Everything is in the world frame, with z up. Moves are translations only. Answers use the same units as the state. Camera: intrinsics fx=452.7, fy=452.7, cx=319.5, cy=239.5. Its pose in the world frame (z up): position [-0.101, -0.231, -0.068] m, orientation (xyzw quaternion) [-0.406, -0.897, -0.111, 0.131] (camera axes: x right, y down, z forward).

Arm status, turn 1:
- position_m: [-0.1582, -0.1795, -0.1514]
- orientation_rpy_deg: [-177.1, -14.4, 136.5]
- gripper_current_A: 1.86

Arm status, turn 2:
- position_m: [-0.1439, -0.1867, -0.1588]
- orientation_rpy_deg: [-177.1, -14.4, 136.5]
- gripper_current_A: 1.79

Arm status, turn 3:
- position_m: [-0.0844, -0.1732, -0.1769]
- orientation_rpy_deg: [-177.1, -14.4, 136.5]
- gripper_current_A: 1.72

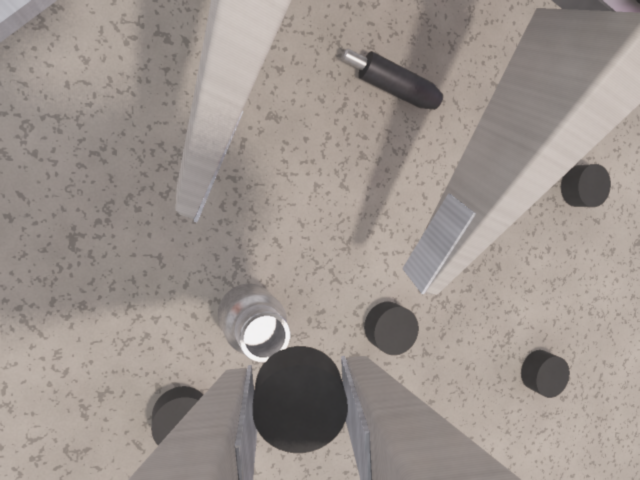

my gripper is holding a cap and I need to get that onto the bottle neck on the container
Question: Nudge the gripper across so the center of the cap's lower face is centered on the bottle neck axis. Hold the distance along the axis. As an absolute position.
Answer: [-0.0846, -0.1723, -0.1769]
